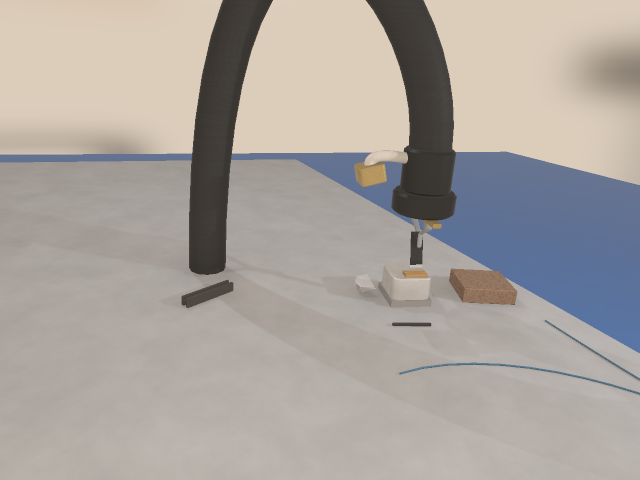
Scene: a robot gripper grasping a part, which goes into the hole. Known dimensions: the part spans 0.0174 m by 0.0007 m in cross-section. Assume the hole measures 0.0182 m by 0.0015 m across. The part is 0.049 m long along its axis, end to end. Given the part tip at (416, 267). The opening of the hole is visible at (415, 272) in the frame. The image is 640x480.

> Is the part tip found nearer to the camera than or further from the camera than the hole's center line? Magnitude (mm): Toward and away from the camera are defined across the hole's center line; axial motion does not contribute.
Hard to tell from this view: probably between 14.0 mm nearer and 1.0 mm further. A closer look or another angle would help.
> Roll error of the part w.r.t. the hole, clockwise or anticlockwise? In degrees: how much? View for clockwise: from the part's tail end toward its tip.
Unclear from this view: probably between 25° clockwise and 11° anticlockwise. I'd look again from closer, or from another side.
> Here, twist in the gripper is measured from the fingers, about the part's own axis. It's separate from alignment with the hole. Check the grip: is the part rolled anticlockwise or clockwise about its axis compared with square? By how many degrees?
Hard to tell from this view: somewhere between 6° clockwise and 30° anticlockwise. I'd look again from closer, or from another side.
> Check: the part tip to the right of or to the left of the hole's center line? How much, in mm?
0.2 mm right
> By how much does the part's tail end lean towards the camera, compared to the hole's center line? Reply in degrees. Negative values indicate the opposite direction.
-15
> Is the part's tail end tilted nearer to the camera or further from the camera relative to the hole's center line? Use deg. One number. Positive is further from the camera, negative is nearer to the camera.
15
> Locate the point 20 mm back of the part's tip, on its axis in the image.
(416, 252)
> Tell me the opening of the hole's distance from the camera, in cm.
68.2 cm
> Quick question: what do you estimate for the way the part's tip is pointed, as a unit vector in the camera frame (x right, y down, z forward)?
[-0.02, 1.00, 0.06]
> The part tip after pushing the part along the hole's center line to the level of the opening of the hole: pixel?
(415, 273)
